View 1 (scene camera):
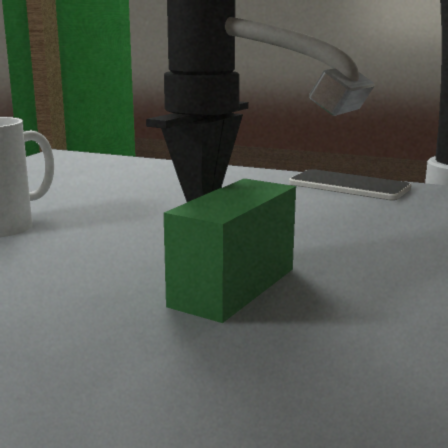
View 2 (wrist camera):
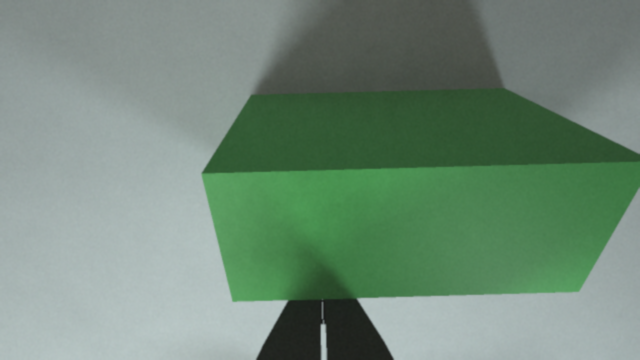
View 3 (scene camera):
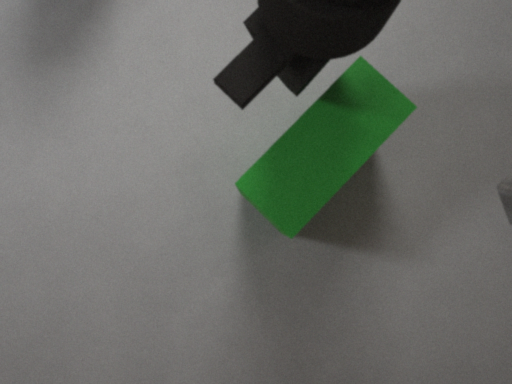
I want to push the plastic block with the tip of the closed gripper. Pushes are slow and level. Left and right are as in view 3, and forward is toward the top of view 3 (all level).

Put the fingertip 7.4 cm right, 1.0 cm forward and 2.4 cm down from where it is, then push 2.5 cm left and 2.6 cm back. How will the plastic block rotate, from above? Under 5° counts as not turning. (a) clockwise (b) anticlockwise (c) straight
c
